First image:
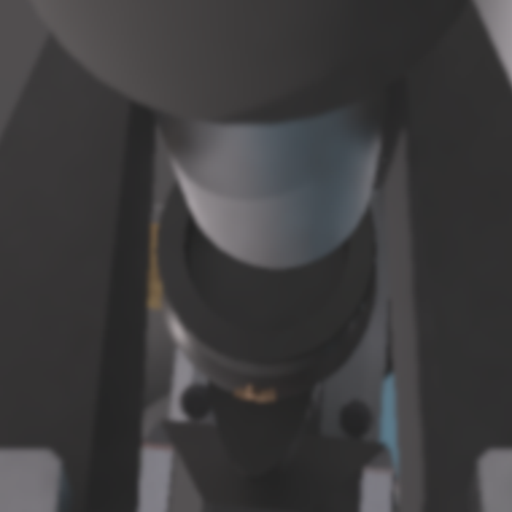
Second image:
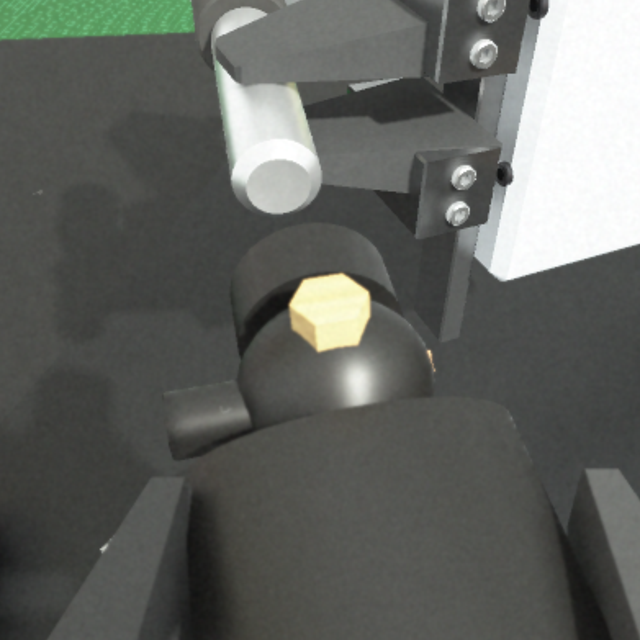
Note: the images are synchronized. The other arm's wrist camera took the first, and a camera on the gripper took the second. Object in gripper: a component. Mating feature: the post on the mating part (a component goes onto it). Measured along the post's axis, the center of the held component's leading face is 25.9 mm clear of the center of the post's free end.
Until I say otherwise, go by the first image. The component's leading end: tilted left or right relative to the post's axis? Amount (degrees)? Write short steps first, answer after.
Leading end at (266, 242)
50 mm back along its center line: (270, 319)
If it were straight, that would be at (277, 312)
The difference has a component of 6.6 px left
At about 8.14 px/mm, that's 6.6 / 8.14 = 0.8 mm
Its rear end leans asin(0.8 / 50) = 1° that way, so its leading end points right
Answer: right, 1 degree
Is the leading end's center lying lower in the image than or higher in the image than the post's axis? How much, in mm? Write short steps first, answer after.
Leading end at (266, 242), post at (278, 172)
Gap along the axis ≈ 25.9 mm
Pushed straight on, it lands at (256, 182)
Its miss has a component of 9.8 px down in the image
Scale that way ≈ 13.89 px/mm
Offset = 9.8 / 13.89 = 0.7 mm
Answer: lower, 0.7 mm
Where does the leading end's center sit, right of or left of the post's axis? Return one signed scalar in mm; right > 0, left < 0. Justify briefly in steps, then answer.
Leading end at (266, 242), post at (278, 172)
Gap along the axis ≈ 25.9 mm
Pushed straight on, it lands at (256, 182)
Its miss has a component of 22.5 px left
Scale that way ≈ 13.46 px/mm
Offset = 22.5 / 13.46 = 1.7 mm
Answer: -1.7
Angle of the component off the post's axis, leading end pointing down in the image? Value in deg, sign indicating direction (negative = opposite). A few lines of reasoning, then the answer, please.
Leading end at (266, 242)
50 mm back along its center line: (270, 319)
If it were straight, that would be at (277, 312)
The difference has a component of 7.2 px down in the image
At about 8.82 px/mm, that's 7.2 / 8.82 = 0.8 mm
Its rear end leans asin(0.8 / 50) = 1° that way, so its leading end points up in the image
Answer: -1
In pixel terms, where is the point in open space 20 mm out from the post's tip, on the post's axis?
(283, 222)
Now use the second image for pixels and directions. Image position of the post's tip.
(278, 186)
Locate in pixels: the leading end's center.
(309, 286)
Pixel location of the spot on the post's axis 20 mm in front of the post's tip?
(297, 268)
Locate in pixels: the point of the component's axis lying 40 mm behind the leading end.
(379, 552)
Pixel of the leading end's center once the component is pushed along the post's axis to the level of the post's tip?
(283, 177)
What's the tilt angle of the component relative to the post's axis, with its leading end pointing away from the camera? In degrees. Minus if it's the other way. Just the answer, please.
1
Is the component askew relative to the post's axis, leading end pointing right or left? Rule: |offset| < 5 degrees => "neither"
neither
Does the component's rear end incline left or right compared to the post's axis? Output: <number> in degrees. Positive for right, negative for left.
1
